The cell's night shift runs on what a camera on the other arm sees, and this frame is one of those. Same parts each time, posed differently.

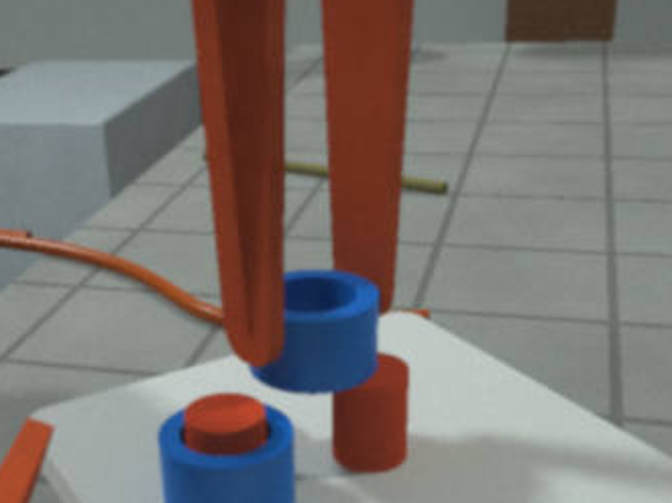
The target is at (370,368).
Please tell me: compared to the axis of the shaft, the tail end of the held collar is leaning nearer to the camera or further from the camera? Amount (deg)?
0°

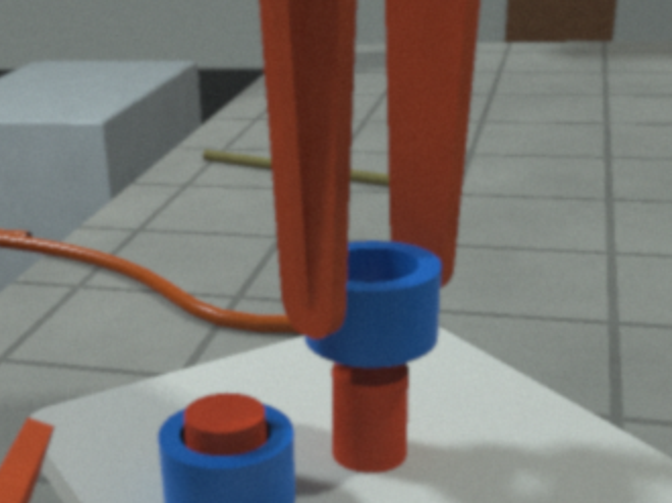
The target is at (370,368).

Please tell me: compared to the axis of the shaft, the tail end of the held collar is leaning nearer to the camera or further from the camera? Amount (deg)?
0°

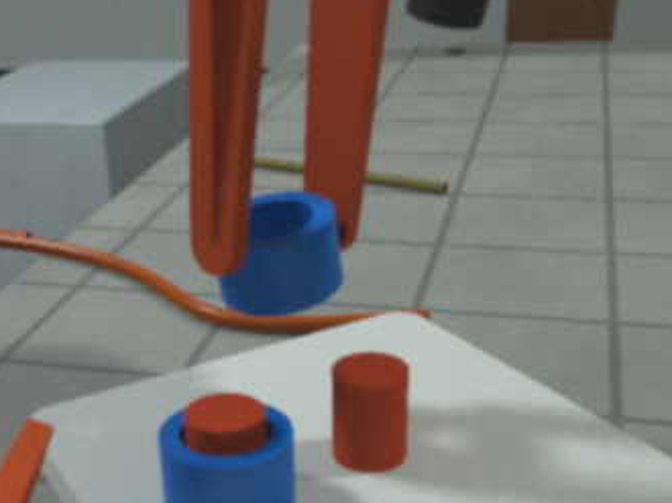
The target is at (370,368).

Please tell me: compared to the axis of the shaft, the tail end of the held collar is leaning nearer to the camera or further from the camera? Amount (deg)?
7° nearer

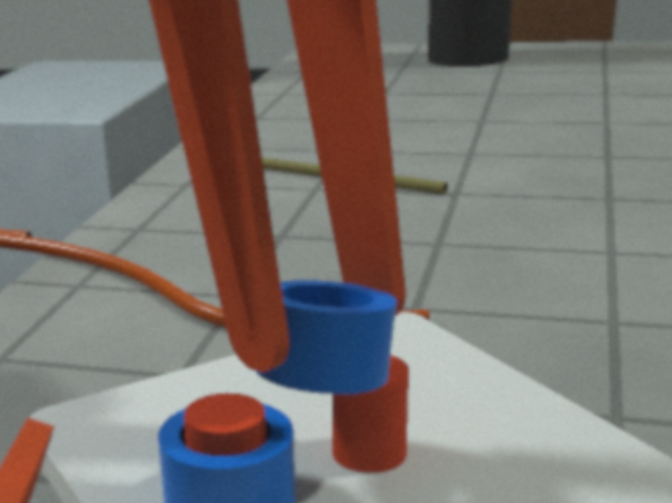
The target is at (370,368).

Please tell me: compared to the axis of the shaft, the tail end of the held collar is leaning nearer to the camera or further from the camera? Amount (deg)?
10° further

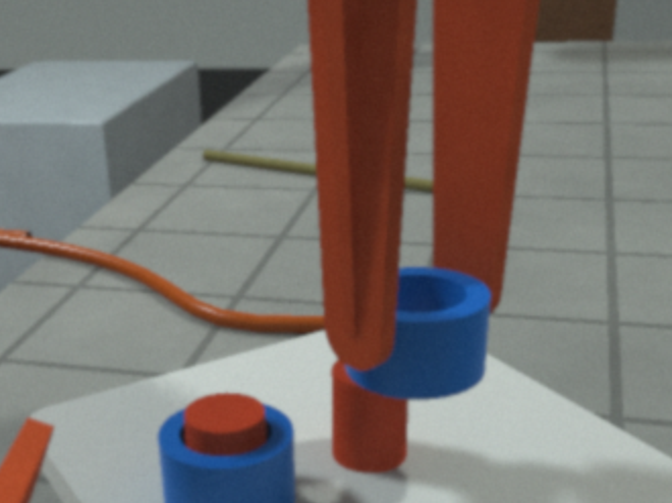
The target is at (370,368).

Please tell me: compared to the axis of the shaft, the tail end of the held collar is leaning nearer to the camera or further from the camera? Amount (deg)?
0°

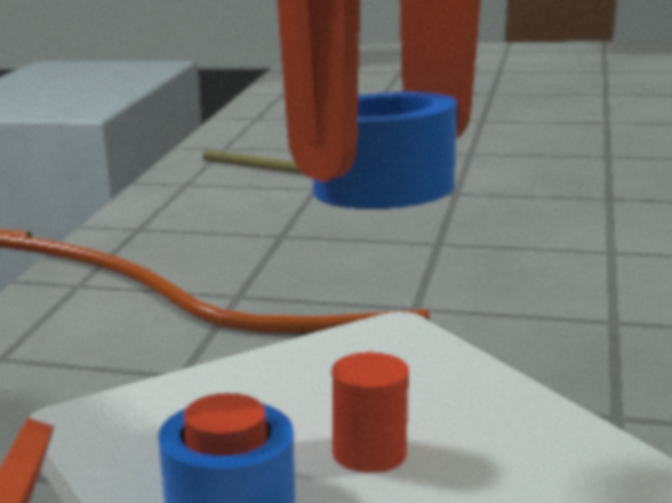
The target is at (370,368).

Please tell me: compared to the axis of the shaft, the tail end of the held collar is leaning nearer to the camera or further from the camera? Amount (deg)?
2° further

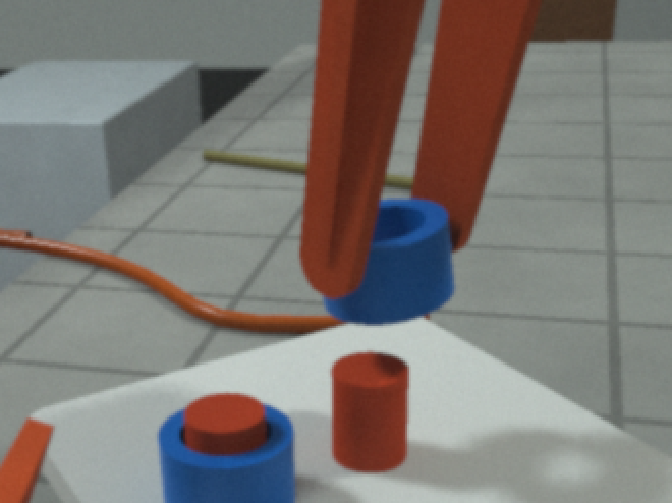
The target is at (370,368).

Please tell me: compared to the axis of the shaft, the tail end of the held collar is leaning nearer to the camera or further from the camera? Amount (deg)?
3° nearer

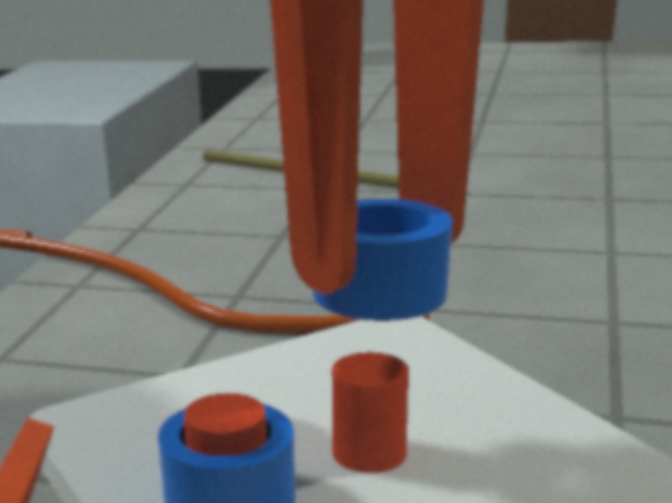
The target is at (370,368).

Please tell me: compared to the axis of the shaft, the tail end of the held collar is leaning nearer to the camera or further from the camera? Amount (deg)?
0°
